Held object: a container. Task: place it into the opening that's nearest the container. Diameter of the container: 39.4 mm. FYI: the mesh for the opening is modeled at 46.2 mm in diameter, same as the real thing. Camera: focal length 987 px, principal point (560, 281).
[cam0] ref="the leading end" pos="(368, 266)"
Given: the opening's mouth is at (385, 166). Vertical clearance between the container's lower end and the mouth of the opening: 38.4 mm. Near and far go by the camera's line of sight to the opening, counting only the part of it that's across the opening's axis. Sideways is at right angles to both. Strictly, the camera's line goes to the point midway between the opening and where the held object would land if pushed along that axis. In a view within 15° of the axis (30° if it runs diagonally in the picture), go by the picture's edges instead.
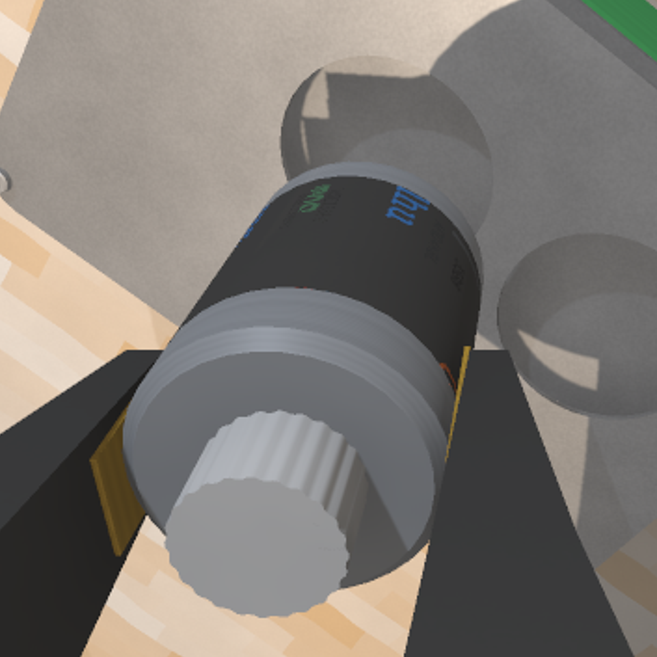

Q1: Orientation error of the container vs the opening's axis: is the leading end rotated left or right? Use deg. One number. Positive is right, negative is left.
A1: -8

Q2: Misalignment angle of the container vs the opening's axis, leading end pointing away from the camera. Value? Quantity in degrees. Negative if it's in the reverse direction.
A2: 10

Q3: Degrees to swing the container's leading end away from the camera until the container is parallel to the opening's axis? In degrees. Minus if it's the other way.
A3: -10

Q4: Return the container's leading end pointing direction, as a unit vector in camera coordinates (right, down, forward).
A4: [0.00, -0.45, 0.89]

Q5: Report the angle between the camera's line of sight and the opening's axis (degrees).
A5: 32°

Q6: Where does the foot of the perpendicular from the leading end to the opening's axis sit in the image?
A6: (302, 250)

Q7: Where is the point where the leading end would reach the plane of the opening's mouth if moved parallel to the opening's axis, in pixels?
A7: (441, 179)

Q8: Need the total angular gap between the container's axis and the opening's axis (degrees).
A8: 13°
